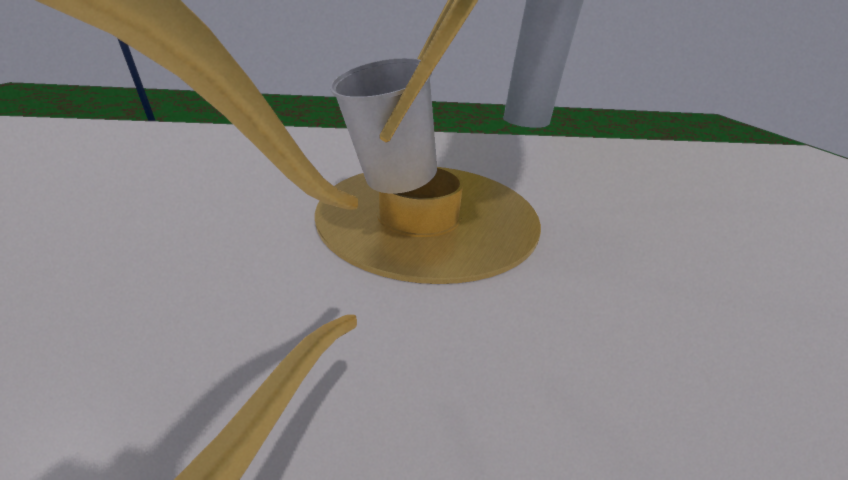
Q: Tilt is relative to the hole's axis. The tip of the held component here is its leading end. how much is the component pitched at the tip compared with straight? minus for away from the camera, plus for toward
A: -10°
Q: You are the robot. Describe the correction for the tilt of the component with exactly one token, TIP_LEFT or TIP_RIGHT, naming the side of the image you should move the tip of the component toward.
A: TIP_LEFT
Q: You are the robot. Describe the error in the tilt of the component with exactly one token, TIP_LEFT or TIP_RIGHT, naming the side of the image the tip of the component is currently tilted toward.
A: TIP_RIGHT
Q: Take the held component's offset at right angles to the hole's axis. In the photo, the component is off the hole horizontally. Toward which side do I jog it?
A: The right side
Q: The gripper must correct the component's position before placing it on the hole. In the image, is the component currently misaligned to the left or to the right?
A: To the left
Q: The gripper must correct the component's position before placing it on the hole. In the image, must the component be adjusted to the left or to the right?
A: To the right
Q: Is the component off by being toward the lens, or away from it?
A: Toward the lens, 8.3 mm.
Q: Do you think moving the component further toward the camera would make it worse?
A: Yes
